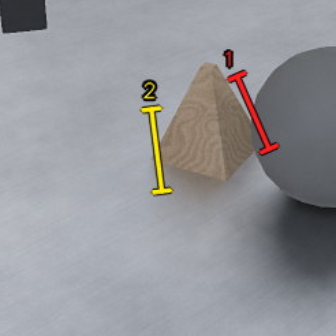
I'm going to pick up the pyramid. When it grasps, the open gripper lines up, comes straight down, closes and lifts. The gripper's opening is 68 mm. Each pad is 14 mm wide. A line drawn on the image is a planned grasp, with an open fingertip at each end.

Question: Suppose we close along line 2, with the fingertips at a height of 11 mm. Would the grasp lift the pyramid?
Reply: No.
